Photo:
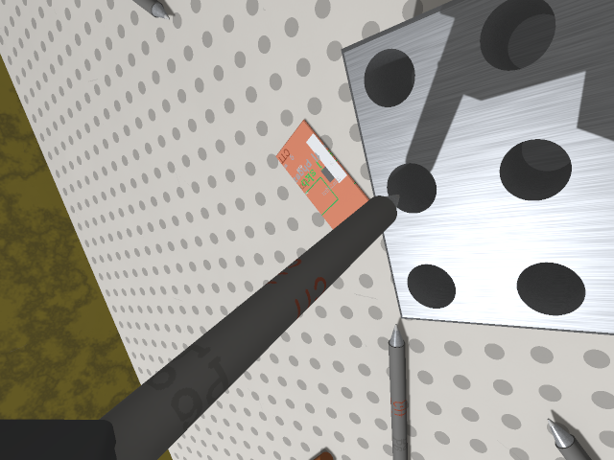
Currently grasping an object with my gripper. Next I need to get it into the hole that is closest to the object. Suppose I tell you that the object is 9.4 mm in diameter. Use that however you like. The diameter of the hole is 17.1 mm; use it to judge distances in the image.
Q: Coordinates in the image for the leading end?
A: [398, 195]

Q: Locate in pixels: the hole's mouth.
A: [410, 188]

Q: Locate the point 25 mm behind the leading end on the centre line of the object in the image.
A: [360, 229]

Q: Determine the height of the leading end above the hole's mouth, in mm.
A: 10.3

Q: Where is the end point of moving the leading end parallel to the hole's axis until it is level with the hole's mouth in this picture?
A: [410, 188]

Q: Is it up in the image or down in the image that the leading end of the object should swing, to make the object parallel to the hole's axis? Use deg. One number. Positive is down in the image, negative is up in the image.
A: 6.5
